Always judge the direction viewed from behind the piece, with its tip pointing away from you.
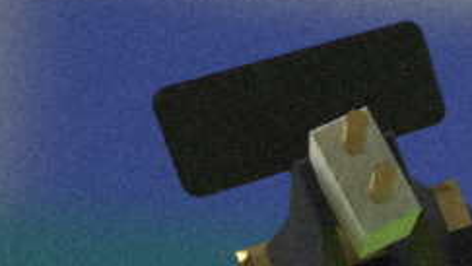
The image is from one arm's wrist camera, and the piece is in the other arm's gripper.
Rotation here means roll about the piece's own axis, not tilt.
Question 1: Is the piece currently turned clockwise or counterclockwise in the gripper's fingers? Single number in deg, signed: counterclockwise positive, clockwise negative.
-8.0
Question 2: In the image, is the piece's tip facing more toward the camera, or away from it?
Toward
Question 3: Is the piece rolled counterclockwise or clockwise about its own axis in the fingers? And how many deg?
8.0° clockwise
